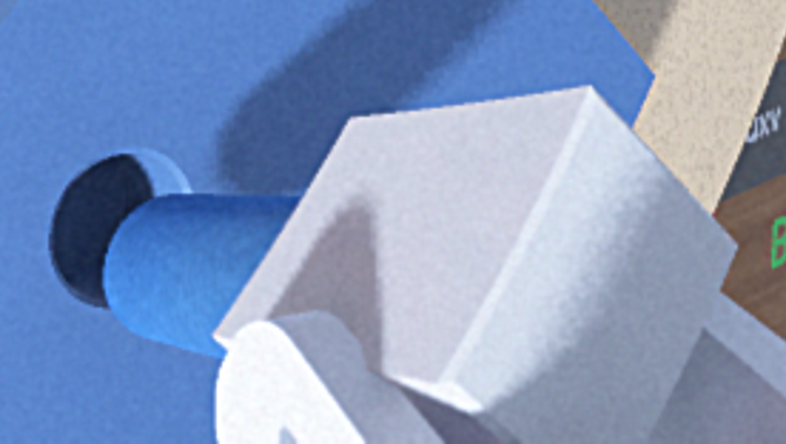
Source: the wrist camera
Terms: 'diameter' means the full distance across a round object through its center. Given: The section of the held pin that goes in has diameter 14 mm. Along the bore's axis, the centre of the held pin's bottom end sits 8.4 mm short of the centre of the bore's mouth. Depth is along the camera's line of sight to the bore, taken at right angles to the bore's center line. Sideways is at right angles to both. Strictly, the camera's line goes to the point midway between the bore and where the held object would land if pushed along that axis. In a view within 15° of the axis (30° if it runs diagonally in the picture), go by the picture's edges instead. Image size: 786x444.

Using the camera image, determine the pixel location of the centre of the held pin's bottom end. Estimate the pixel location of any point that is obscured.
[162, 265]
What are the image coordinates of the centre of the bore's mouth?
[123, 228]
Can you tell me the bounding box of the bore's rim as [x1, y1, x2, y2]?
[55, 153, 189, 302]
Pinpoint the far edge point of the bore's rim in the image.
[182, 249]
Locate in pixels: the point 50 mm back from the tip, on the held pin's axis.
[501, 305]
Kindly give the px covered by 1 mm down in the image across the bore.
10.0
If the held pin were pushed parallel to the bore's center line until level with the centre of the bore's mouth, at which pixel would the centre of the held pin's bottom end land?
[125, 251]
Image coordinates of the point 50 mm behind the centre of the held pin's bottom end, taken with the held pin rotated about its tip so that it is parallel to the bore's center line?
[504, 381]
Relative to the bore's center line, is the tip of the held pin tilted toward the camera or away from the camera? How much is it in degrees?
away, 3°
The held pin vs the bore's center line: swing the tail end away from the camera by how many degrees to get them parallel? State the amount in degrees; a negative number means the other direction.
3
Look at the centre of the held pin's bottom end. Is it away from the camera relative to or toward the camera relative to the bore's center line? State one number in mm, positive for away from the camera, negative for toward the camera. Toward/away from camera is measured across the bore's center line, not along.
1.3
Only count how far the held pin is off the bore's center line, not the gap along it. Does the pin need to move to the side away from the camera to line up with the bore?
No
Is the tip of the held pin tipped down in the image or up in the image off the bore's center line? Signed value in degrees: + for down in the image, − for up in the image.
5
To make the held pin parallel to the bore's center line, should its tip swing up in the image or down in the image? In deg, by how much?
up, 5°
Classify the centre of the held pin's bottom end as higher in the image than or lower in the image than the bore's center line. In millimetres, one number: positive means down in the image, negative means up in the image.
2.1
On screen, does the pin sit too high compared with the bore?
No
